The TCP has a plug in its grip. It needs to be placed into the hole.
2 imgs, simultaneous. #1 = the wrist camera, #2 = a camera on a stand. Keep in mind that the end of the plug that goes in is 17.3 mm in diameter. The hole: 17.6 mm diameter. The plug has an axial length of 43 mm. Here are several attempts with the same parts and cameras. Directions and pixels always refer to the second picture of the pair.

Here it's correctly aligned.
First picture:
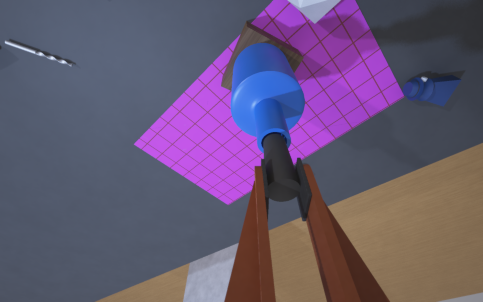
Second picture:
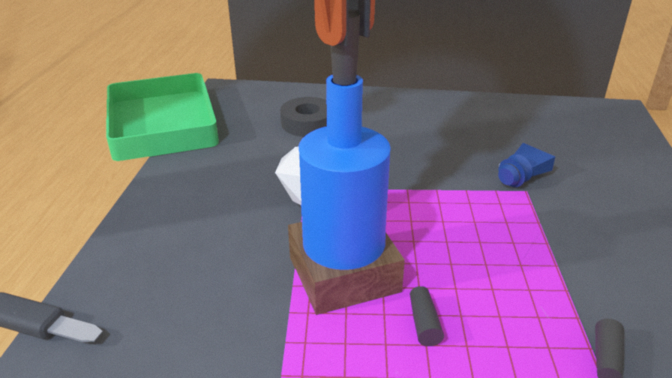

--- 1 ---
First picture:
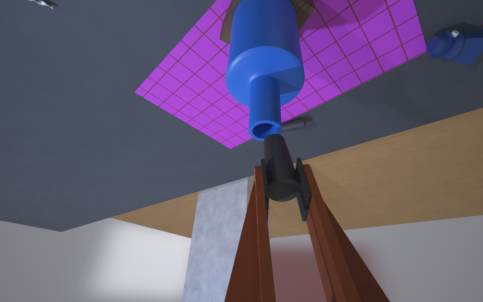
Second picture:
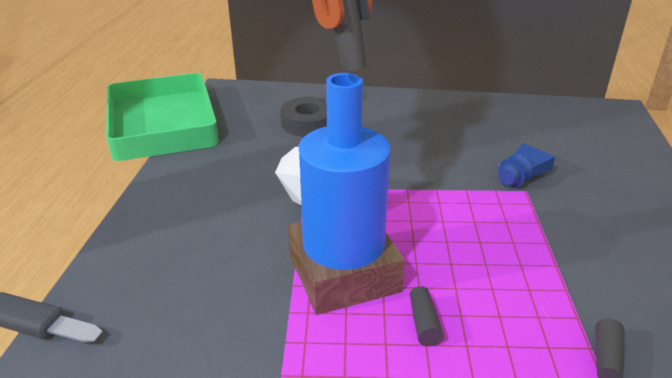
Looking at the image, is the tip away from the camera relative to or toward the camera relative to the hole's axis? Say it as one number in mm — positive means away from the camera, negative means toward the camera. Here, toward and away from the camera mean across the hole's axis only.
2.5
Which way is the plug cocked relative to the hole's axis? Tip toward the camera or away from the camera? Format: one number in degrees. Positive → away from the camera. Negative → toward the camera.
-15
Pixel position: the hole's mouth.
[344, 80]
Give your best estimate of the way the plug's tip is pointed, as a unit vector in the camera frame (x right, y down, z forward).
[0.20, 0.93, 0.32]
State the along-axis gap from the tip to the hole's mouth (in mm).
7.1 mm

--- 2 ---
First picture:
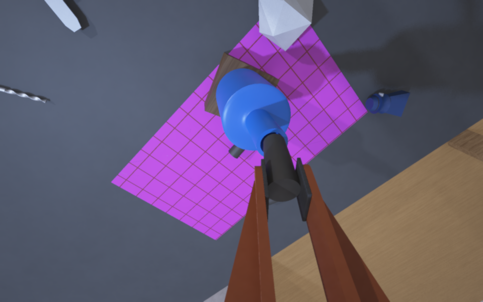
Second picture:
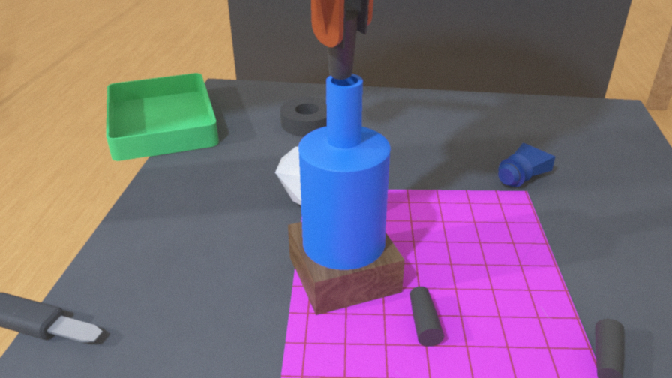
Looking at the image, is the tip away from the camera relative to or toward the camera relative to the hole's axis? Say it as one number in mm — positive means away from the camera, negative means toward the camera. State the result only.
2.0
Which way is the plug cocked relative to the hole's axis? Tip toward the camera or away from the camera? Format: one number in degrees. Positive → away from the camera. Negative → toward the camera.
14
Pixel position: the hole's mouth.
[344, 80]
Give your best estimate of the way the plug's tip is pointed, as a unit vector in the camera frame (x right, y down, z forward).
[-0.01, 0.66, 0.75]
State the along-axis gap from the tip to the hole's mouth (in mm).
4.7 mm

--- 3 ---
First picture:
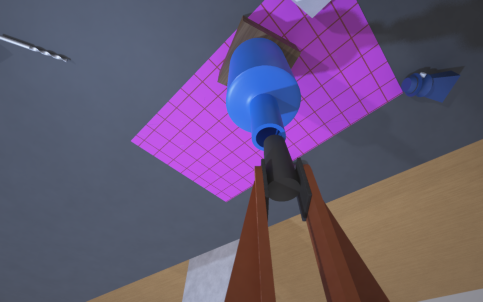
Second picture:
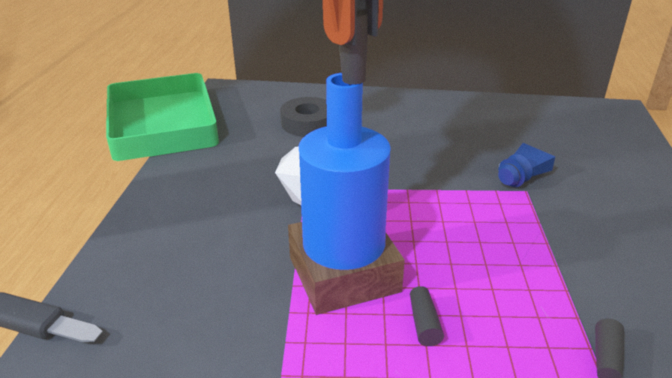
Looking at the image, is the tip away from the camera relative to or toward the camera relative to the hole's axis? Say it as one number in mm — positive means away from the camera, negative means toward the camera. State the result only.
-0.1
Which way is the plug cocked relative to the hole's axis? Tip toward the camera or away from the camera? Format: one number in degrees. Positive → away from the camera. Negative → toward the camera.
-1
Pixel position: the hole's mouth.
[344, 80]
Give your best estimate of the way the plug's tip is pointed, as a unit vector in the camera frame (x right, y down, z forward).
[0.04, 0.83, 0.55]
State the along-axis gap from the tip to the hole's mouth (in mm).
0.5 mm
